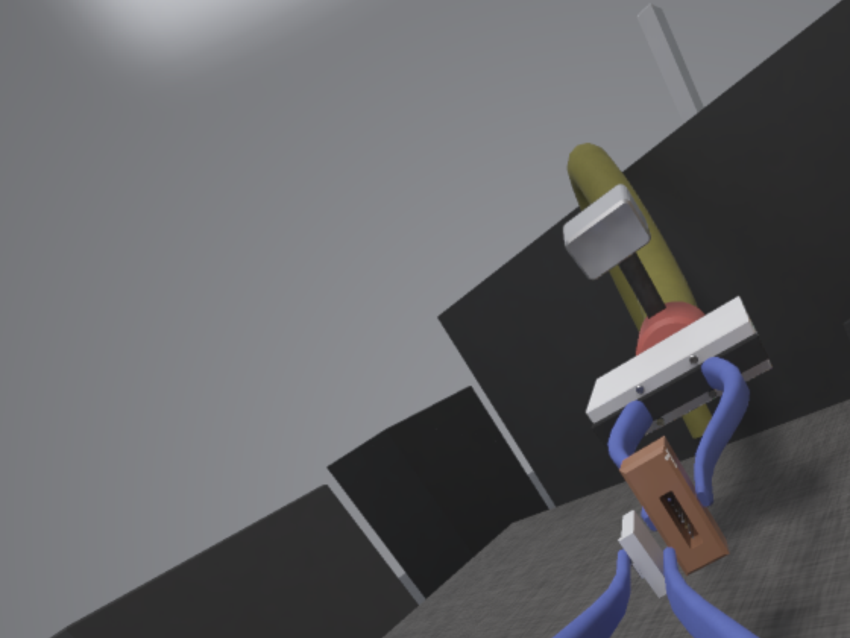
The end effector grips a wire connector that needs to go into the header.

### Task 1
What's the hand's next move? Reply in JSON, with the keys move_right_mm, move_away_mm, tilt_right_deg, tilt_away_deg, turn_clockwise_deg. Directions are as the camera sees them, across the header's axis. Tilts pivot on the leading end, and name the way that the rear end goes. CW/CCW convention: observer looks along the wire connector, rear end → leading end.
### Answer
{"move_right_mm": 13.1, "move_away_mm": -7.0, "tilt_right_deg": -3, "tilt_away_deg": 1, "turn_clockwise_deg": 2}

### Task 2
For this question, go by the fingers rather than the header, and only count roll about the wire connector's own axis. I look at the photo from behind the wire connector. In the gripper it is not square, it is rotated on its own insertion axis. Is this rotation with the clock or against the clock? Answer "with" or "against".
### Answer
against
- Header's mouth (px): (681, 520)
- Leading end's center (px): (645, 537)
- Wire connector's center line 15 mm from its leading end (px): (645, 553)
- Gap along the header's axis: 1 mm
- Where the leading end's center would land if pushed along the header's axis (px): (645, 536)
